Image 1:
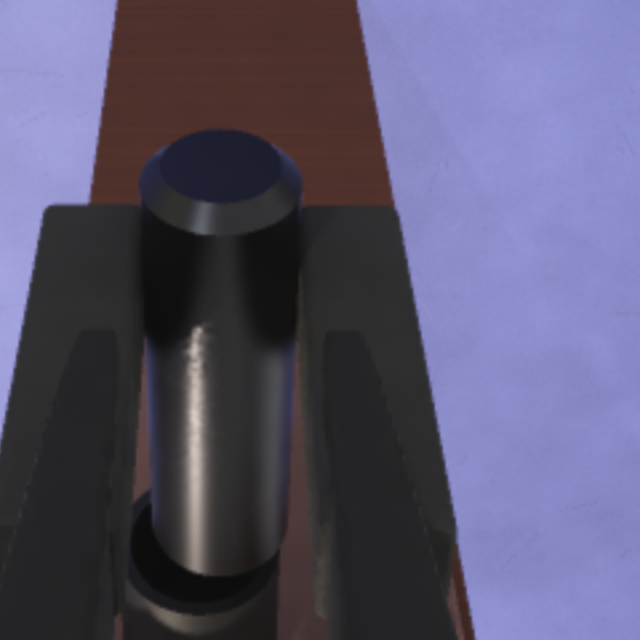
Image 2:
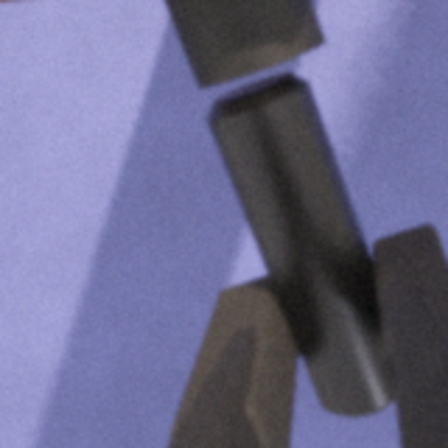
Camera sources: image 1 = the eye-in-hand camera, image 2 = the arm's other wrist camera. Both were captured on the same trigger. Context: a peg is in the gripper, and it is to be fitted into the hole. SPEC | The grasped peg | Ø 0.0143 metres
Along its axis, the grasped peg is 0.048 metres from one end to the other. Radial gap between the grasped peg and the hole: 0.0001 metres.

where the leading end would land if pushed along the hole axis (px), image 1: [220, 540]
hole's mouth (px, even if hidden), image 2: [262, 64]
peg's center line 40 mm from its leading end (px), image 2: [352, 350]
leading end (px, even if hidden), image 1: [220, 526]
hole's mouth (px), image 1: [199, 541]
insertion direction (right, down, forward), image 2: [-0.33, -0.90, -0.28]
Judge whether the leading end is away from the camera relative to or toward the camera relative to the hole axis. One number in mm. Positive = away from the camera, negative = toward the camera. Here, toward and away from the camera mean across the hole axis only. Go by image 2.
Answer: 0
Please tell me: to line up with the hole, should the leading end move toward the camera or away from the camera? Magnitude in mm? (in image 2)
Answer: 0 mm
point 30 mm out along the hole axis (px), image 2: [339, 271]
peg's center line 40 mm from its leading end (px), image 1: [220, 232]
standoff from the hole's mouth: 2 mm
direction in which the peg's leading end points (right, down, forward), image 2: [-0.33, -0.90, -0.28]
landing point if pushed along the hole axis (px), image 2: [246, 70]
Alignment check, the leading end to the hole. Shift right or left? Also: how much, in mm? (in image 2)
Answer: right, 2 mm
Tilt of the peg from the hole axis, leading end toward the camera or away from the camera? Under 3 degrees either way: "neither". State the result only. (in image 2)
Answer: neither
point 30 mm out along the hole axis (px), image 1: [196, 332]
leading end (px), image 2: [252, 86]
